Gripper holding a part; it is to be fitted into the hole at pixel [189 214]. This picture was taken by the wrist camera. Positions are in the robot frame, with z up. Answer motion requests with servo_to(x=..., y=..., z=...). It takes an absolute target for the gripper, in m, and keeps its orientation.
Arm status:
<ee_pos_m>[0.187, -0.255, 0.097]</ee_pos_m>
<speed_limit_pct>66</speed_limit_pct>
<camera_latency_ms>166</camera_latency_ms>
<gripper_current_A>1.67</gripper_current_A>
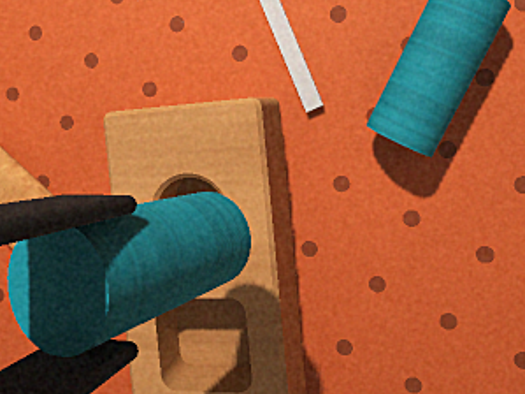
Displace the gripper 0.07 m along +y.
servo_to(x=0.187, y=-0.185, z=0.097)
